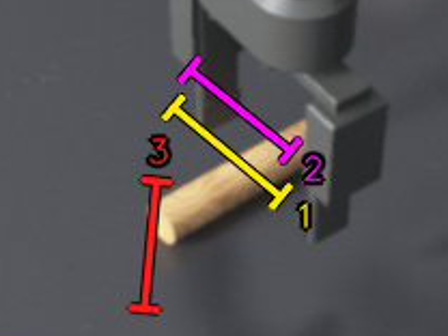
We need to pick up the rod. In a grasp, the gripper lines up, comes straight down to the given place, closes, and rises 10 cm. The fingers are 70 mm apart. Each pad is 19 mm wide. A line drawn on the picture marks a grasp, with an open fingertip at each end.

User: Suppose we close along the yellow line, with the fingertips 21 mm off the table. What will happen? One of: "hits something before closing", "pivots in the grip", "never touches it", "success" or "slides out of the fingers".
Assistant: never touches it
